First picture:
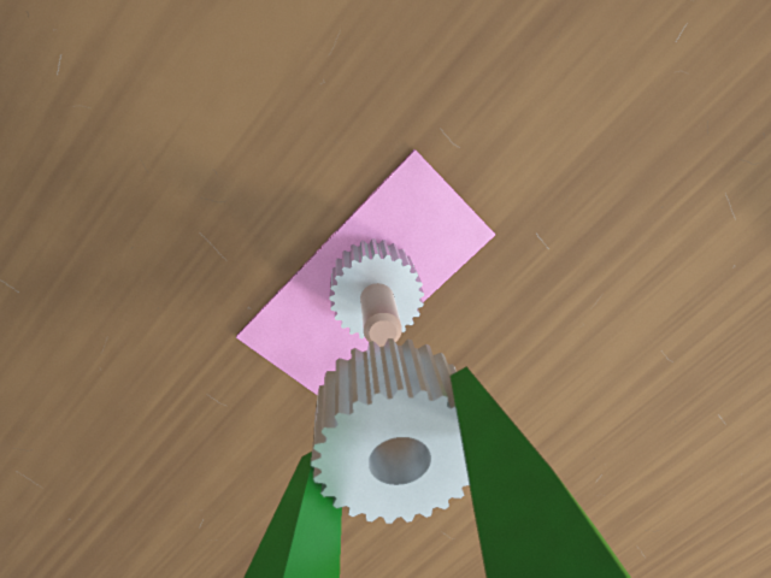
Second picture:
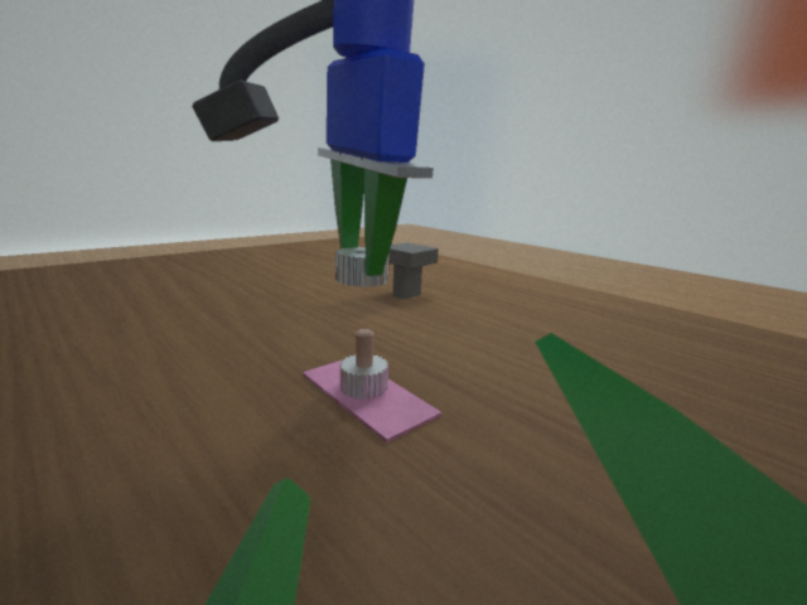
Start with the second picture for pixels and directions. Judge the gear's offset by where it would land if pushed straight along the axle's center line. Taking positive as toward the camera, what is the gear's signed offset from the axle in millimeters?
+1 mm
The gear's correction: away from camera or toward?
Away from the camera.
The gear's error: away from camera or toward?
Toward the camera.
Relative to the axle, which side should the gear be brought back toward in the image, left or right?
Right
